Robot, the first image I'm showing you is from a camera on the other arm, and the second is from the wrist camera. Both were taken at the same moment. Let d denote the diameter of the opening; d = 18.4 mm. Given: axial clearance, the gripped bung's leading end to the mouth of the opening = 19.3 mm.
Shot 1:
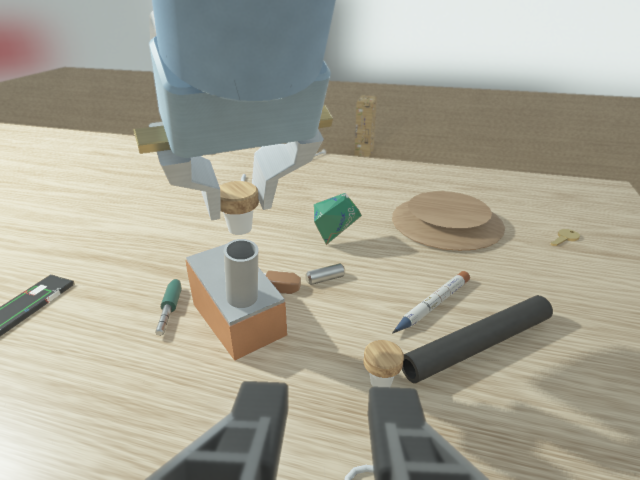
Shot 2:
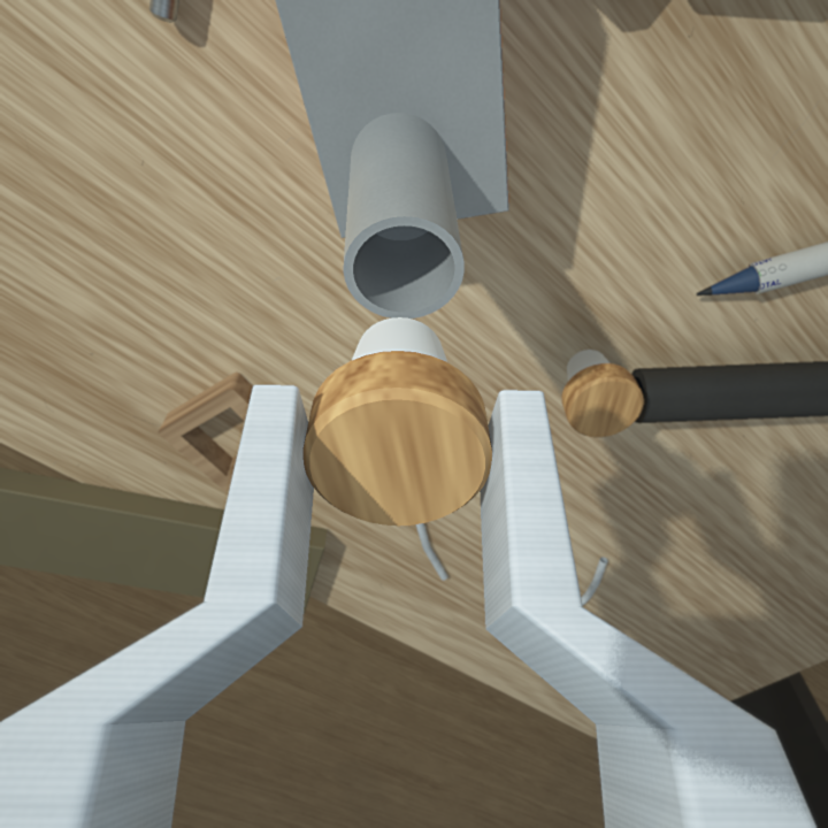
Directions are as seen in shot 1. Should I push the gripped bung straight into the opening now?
Not yet. Swing the gripped bung's back end 4° right and 7° towards the camera, pivoting on its leading end. Move the gripped bung 2.9 mm away from the camera. Then push it straight in.
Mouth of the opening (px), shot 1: (241, 249)
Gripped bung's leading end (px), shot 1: (240, 228)
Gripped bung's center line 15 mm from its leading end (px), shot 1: (237, 206)
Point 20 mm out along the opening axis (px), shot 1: (240, 225)
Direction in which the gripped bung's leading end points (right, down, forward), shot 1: [-0.01, 0.84, 0.55]
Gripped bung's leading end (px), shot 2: (400, 354)
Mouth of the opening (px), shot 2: (403, 271)
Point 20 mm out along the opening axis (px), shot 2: (407, 344)
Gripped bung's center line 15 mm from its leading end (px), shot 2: (398, 413)
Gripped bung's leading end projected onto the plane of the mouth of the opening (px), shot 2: (397, 284)
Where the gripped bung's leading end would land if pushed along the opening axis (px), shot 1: (240, 252)
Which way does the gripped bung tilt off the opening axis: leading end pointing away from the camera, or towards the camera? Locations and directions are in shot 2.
Away
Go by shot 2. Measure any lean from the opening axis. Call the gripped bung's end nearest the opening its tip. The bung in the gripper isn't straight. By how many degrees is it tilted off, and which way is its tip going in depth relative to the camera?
8°, tip away from the camera
